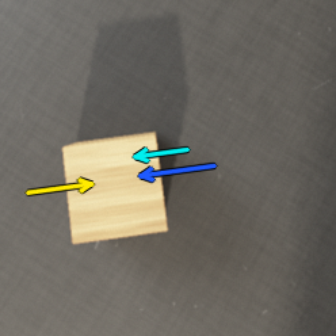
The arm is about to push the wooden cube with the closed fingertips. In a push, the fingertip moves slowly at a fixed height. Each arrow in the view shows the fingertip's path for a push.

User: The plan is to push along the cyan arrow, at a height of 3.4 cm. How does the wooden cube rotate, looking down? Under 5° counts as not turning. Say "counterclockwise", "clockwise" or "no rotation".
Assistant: counterclockwise
